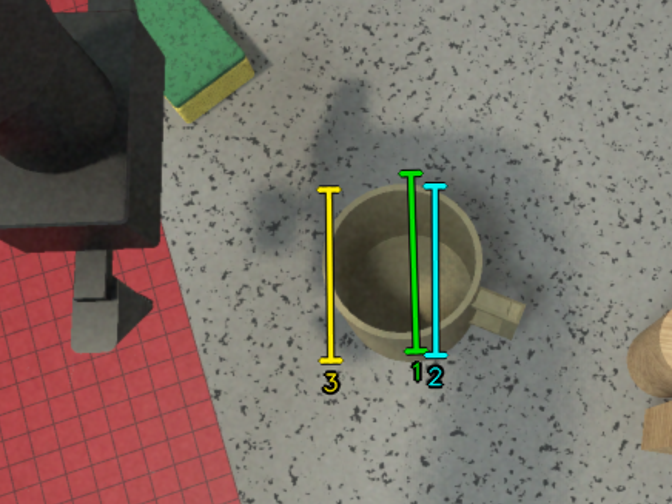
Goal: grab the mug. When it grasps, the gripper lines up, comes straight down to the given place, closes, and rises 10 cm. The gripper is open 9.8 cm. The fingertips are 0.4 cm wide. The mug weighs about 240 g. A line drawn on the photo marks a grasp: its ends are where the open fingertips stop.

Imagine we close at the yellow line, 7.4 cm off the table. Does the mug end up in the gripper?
No.
